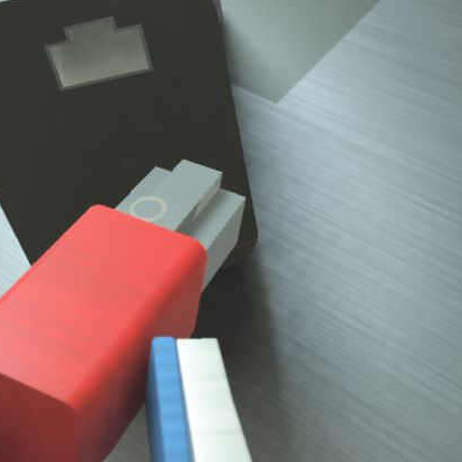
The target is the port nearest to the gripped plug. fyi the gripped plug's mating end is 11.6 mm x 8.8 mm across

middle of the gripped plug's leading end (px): [196, 203]
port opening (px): [99, 58]
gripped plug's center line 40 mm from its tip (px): [19, 418]

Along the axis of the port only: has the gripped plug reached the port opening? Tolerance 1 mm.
no
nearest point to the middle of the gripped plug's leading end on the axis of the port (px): [111, 198]
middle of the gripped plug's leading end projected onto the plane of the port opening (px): [174, 64]

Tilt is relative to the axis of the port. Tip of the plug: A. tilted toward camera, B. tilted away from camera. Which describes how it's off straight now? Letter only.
B

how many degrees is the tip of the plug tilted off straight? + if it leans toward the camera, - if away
-21°

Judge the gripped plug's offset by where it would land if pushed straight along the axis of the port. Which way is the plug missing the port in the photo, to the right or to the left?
It's missing it to the right.

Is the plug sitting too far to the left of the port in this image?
No

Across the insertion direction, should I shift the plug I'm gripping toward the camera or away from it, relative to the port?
I should shift it toward the camera.

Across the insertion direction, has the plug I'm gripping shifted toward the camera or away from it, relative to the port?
It has shifted away from the camera.

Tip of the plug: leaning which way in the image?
Right

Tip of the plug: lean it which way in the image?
Left

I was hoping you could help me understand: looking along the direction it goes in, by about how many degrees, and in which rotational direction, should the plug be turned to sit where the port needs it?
15° counterclockwise
